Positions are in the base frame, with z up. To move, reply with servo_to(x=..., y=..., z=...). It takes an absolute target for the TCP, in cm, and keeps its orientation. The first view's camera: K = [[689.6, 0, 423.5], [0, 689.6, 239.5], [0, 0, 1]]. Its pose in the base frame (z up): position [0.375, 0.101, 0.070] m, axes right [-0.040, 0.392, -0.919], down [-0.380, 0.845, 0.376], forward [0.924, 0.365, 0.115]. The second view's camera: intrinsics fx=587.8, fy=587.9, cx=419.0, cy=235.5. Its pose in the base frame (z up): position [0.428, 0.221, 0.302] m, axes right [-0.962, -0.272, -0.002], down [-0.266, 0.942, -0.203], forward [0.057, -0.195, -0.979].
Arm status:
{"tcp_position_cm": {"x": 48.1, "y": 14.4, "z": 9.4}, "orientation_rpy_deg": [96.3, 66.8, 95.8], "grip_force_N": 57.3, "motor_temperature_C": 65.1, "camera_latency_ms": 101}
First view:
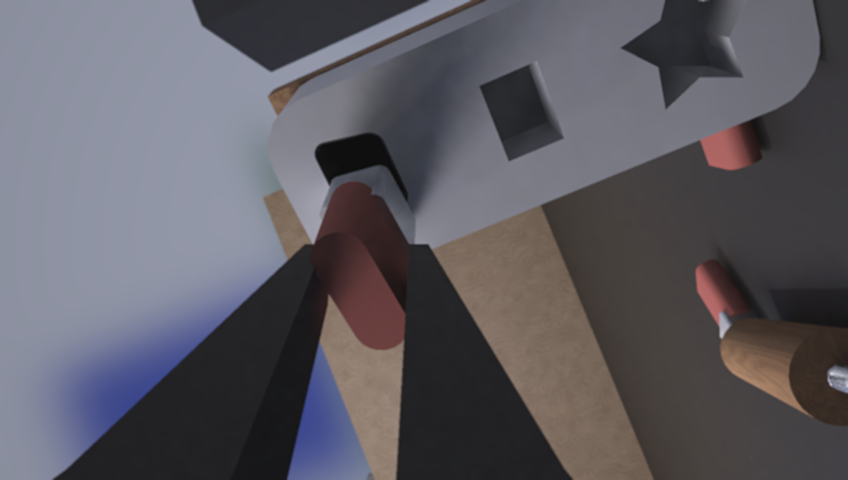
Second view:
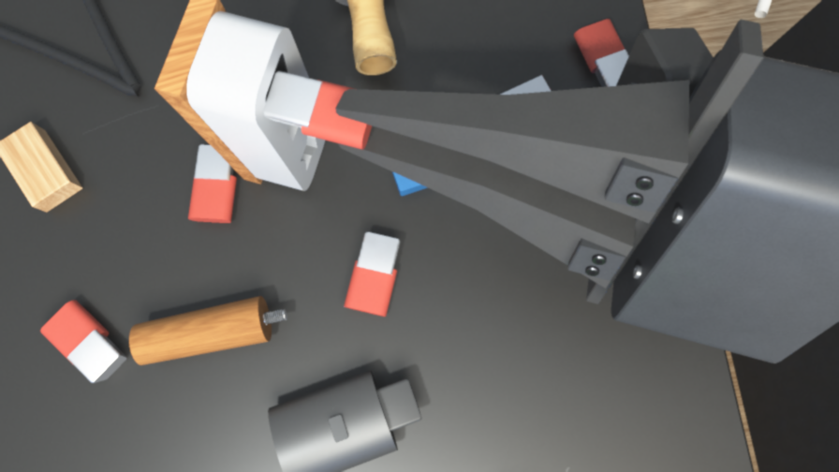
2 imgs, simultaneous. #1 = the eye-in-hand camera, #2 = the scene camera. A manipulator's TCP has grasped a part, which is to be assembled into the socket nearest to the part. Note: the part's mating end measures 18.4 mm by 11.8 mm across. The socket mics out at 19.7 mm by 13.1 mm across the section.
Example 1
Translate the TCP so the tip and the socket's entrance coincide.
servo_to(x=48.1, y=13.8, z=9.4)
